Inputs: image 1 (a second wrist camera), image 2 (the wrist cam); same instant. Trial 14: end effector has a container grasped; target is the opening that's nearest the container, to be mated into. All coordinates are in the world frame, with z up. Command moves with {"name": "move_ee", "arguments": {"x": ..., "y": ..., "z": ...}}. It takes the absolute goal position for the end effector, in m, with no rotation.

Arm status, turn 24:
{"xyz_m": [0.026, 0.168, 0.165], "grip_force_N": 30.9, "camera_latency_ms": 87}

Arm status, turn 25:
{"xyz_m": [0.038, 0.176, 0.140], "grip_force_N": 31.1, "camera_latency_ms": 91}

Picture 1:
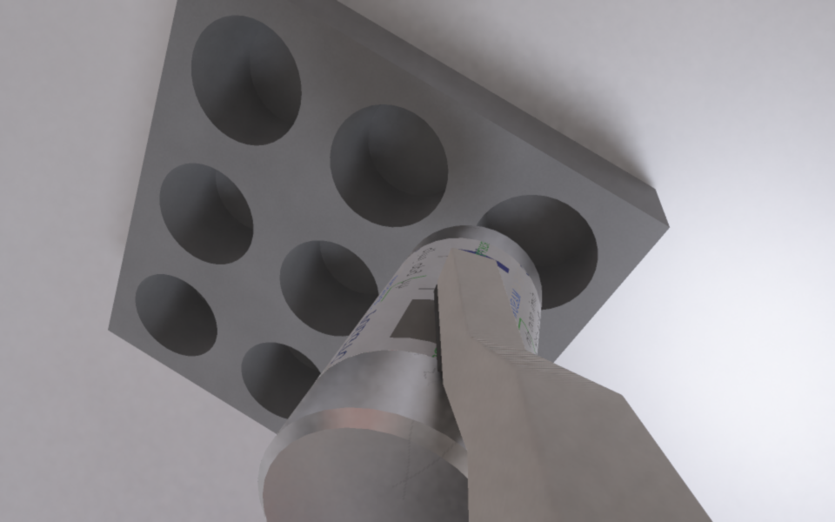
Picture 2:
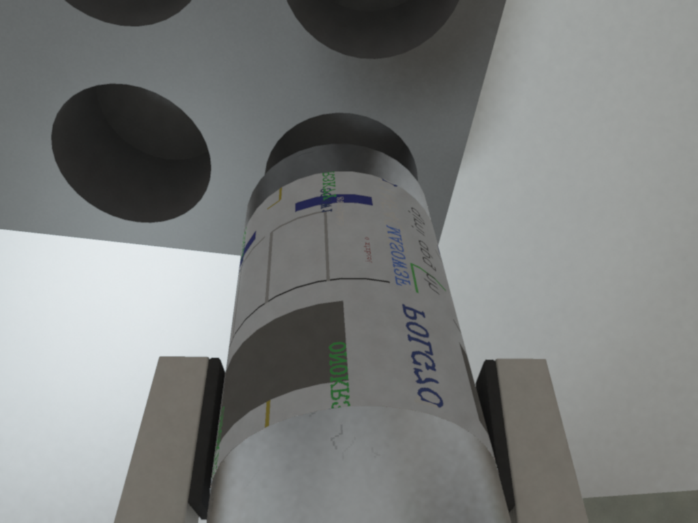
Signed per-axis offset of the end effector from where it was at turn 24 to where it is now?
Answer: [0.012, 0.008, -0.025]
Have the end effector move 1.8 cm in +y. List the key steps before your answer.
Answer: Now at [0.038, 0.176, 0.140]
Move by [0.000, 0.018, 0.000]
x: 0.038 + 0.000 = 0.038
y: 0.176 + 0.018 = 0.194
z: 0.140 + 0.000 = 0.140
So: {"name": "move_ee", "arguments": {"x": 0.038, "y": 0.194, "z": 0.140}}
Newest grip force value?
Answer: 31.1 N
